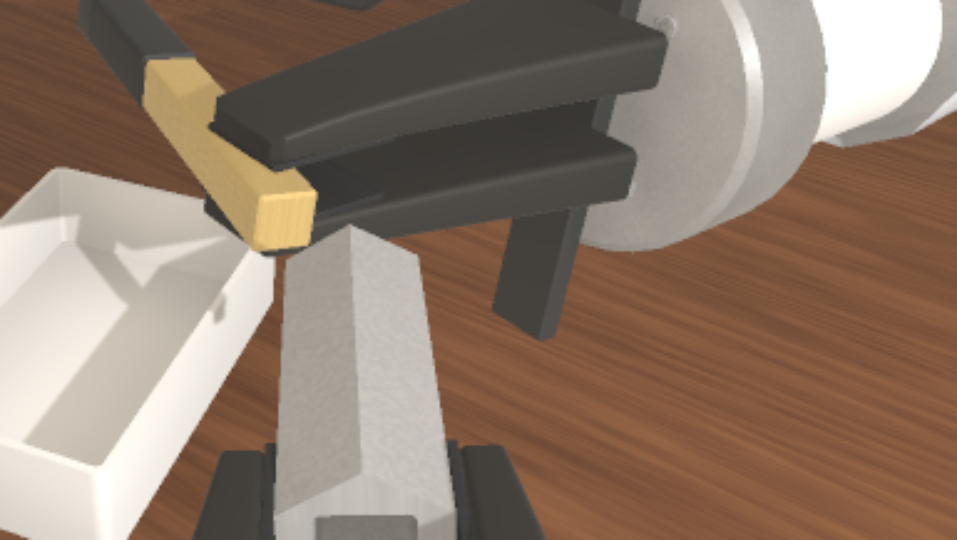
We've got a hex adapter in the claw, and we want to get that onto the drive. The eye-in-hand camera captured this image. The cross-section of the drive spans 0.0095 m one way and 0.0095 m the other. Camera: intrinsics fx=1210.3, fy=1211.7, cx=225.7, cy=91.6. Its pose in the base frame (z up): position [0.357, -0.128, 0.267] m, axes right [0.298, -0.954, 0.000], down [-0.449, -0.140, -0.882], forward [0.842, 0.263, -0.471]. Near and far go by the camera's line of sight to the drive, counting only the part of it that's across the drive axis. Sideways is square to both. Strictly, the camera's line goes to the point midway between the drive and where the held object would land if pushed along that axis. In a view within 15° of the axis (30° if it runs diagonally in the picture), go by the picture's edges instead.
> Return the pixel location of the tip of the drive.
[286, 223]

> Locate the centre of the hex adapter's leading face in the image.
[353, 289]

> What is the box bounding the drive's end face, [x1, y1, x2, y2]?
[257, 195, 315, 250]

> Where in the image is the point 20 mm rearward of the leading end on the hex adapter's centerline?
[357, 381]

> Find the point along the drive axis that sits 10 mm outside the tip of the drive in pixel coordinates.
[315, 258]

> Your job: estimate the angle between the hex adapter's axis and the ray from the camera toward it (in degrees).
32

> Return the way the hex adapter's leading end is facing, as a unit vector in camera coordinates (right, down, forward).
[0.07, -0.39, 0.92]

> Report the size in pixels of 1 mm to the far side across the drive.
5.3

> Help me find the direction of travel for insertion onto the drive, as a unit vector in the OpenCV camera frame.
[-0.37, -0.40, 0.84]

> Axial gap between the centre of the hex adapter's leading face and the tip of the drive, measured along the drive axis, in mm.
21 mm

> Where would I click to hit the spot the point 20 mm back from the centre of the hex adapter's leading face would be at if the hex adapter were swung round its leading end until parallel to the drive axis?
[430, 380]

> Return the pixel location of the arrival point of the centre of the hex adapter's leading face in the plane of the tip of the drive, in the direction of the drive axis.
[287, 212]

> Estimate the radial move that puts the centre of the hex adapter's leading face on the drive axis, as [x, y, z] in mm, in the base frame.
[-0.2, 0.1, -1.9]

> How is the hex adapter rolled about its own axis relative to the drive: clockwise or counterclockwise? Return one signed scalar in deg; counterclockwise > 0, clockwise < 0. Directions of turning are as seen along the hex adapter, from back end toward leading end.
+11

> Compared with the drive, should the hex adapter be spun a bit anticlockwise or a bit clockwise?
clockwise

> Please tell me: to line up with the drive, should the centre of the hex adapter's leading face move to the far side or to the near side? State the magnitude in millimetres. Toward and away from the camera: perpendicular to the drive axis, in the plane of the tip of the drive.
1 mm to the far side

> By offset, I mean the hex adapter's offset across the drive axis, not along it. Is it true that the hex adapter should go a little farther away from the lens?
Yes

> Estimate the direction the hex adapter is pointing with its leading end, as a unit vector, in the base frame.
[0.97, 0.23, -0.09]

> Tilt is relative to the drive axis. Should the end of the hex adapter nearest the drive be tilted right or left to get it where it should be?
left

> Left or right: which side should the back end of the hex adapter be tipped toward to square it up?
Right

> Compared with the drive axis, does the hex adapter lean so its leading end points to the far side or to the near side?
Far side

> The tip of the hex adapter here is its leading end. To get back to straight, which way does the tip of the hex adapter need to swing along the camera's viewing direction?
Toward the camera

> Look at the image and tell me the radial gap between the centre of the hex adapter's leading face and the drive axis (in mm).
2
